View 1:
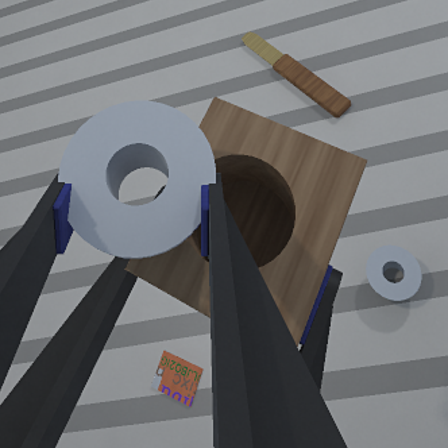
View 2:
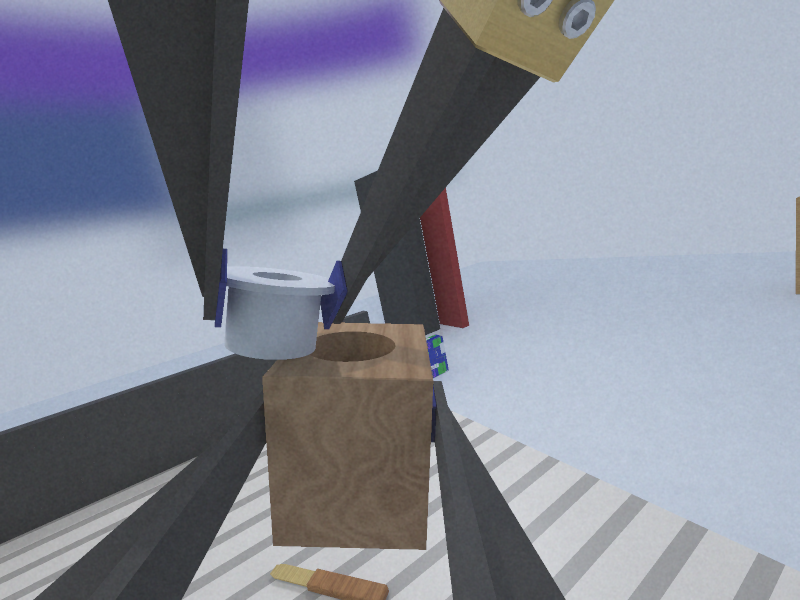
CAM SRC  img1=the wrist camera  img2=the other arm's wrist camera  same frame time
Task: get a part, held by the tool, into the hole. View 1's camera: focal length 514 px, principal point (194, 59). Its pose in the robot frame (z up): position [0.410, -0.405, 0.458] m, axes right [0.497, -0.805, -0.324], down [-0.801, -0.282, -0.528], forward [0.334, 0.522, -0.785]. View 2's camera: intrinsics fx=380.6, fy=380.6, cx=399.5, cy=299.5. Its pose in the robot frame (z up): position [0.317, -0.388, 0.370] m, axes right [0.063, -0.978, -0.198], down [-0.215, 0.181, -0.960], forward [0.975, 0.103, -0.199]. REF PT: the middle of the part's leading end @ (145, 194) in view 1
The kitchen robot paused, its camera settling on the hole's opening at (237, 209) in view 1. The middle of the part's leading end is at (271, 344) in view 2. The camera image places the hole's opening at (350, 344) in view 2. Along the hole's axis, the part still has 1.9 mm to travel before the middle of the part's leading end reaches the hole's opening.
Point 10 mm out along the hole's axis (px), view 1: (234, 201)
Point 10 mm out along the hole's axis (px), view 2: (350, 313)
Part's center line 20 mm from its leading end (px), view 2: (277, 277)
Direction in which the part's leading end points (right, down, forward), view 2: [-0.14, 0.98, 0.16]
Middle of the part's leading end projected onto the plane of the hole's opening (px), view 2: (271, 350)
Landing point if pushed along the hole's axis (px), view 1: (147, 195)
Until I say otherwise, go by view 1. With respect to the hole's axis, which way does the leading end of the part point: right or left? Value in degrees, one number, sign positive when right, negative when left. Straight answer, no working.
-8
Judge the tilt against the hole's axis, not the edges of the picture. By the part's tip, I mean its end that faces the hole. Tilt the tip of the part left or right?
Right
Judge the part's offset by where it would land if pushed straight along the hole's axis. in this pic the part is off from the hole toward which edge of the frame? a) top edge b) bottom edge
a
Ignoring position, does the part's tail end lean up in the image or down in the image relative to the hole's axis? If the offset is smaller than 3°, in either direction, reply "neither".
neither
